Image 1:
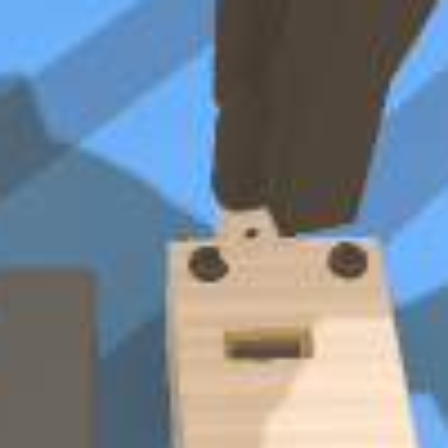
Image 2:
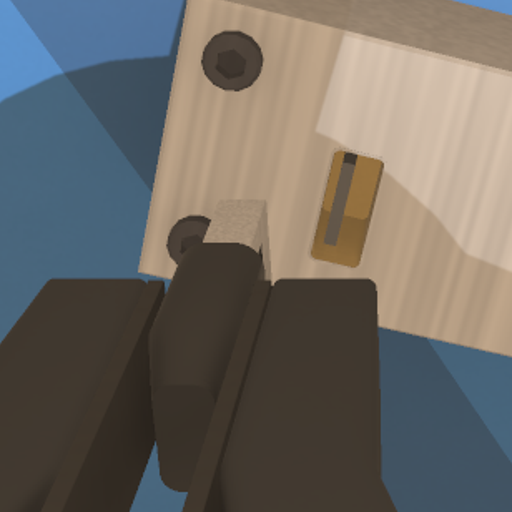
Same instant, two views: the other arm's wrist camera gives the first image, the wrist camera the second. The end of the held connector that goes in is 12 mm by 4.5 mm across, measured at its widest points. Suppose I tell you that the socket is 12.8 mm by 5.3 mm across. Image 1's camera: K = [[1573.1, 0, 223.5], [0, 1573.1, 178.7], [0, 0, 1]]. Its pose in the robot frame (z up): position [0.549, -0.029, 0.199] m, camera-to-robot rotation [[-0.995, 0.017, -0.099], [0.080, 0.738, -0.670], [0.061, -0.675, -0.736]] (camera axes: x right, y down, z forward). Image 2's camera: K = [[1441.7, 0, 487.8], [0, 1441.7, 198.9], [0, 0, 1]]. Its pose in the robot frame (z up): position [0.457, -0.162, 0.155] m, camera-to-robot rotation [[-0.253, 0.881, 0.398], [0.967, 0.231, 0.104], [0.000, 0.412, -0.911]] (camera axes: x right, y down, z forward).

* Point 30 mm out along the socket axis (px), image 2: [315, 358]
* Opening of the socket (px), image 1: [268, 344]
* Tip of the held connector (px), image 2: [247, 255]
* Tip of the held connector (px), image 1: [260, 243]
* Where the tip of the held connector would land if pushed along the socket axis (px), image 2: [265, 202]
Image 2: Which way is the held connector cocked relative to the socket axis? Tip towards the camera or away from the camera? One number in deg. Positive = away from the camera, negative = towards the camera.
0
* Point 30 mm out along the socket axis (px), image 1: [287, 204]
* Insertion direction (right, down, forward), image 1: [-0.06, 0.67, 0.74]
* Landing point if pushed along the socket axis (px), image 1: [253, 298]
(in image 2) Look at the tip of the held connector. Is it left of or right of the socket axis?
Left
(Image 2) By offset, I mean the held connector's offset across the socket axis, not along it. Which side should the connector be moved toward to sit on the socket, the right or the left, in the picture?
right
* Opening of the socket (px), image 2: [347, 209]
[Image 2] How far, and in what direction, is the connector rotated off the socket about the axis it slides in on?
15 degrees counterclockwise
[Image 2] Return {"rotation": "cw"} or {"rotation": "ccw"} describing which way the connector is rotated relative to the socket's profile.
{"rotation": "ccw"}
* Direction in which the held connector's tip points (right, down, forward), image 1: [-0.06, 0.67, 0.74]
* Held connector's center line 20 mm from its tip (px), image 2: [212, 363]
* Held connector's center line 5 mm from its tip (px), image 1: [262, 220]
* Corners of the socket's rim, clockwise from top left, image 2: [335, 148], [385, 160], [358, 268], [309, 257]
